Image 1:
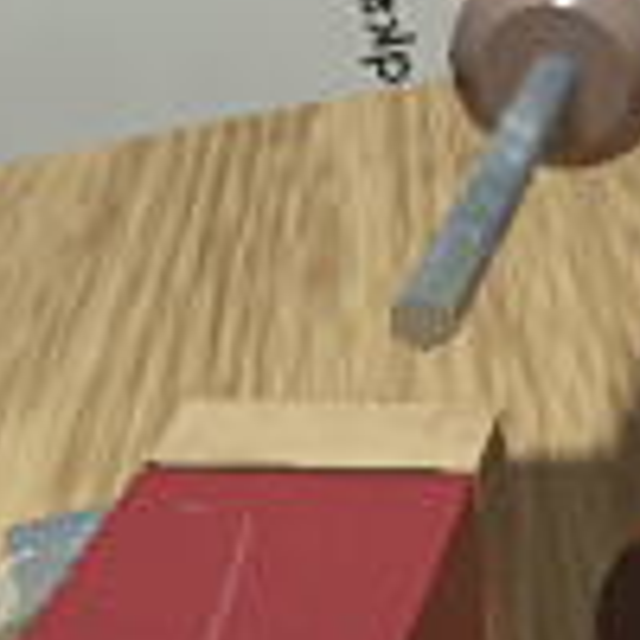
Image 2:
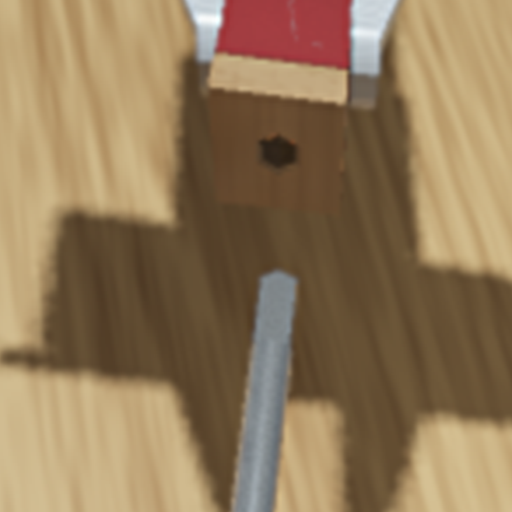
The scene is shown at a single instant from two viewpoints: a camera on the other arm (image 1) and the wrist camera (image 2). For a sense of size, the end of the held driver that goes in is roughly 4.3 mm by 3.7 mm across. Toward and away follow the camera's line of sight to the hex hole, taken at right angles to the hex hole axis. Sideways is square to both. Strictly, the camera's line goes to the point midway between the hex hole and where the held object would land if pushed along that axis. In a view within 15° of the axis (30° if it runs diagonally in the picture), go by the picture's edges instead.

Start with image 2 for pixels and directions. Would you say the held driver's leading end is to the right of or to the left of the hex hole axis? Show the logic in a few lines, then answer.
Leading end at (279, 283), hex hole at (277, 154)
Gap along the axis ≈ 22.7 mm
Pushed straight in, it lands at (294, 147)
Its miss has a component of 15.7 px to the right
Scale that way ≈ 8.46 px/mm
Offset = 15.7 / 8.46 = 1.9 mm
Answer: right
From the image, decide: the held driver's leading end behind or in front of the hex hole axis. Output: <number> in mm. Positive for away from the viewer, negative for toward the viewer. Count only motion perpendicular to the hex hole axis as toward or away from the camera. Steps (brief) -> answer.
Image 2: leading end at (279, 283), hex hole at (277, 154)
Image 1: leading end at (423, 323), hex hole at (360, 544)
Let g be the gap along the axis, d the offset away from image 2's camera, and s the offset to the right in image 2
s ≈ 1.9 mm
In image 2 it looks 13.2 mm out along the axis: 0.63 g + 0.78 d - 0.01 s = 13.2
In image 1 it looks 13.6 mm out along the axis: 0.59 g - 0.68 d - 0.43 s = 13.6
Solving: g = 22.8 mm, d = -1.4 mm
Answer: -1.4
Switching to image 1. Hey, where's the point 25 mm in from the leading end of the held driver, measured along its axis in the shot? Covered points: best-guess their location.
(505, 169)
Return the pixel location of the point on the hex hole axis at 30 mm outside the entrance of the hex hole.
(481, 291)
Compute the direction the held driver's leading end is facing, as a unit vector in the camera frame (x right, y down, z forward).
[-0.05, 0.42, -0.91]
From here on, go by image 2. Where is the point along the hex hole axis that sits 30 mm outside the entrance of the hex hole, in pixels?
(256, 339)
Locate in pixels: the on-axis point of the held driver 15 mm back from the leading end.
(267, 388)
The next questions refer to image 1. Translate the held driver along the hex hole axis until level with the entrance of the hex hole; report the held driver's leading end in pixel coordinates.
(319, 521)
